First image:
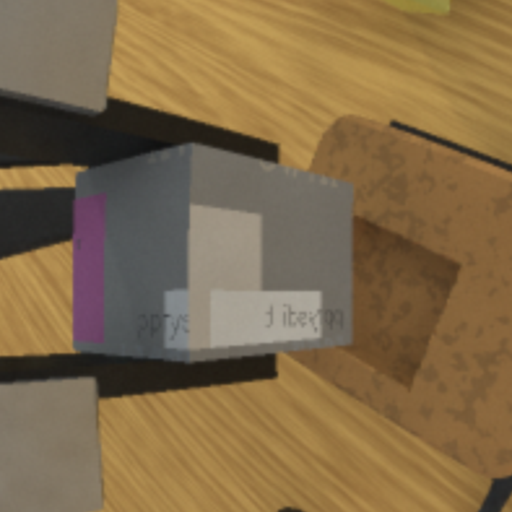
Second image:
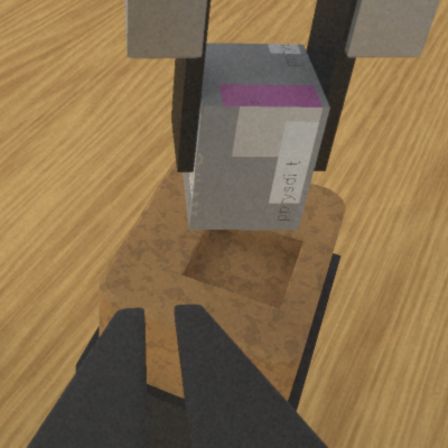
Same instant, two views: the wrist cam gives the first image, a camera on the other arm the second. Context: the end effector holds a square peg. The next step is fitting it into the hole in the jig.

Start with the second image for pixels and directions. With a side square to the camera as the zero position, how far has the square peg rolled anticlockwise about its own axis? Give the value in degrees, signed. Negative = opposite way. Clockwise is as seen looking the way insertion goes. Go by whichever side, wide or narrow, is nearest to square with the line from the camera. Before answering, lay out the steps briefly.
Across its leading end, its midline runs from (184, 192) to (287, 194)
Square to the camera, that would run from (185, 184) to (288, 202)
So it's rolled about 14° anticlockwise
Answer: 14
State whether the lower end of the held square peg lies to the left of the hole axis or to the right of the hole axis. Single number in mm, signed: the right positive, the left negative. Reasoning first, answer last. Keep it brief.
Leading end at (236, 193), hole at (244, 256)
Gap along the axis ≈ 24.0 mm
Pushed straight in, it lands at (224, 263)
Its miss has a component of 18.6 px to the left
Scale that way ≈ 3.92 px/mm
Offset = 18.6 / 3.92 = 4.7 mm
Answer: -4.7
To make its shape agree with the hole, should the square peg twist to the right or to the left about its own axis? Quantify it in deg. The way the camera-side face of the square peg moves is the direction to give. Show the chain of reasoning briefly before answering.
Across its leading end, its midline runs from (184, 192) to (287, 194)
Matched to the hole, that would run from (187, 178) to (287, 208)
So it's rolled about 25° to the right
Answer: 25 degrees left
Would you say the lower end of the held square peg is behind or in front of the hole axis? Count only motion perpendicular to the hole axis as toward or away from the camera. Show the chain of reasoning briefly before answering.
The second image: leading end at (236, 193), hole at (244, 256)
The first image: leading end at (289, 265), hole at (379, 299)
Let g be the gap along the axis, d the offset away from the second image's camera, and s the offset to the right in the second image
s ≈ -4.7 mm
In the second image it looks 14.0 mm out along the axis: 0.7 g + 0.71 d + 0.01 s = 14.0
In the first image it looks 14.5 mm out along the axis: 0.51 g - 0.83 d + 0.23 s = 14.5
Solving: g = 24.1 mm, d = -4.0 mm
Answer: in front
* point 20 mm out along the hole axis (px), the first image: (316, 300)
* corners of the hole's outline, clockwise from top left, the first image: (352, 214), (460, 265), (408, 389), (308, 330)
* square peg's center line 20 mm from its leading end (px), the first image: (199, 260)
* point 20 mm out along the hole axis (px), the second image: (255, 199)
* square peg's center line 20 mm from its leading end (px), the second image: (248, 124)
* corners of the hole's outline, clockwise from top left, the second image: (213, 211), (303, 239), (280, 307), (182, 273)
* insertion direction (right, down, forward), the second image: [-0.02, 0.77, 0.64]
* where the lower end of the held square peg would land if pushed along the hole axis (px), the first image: (368, 270)
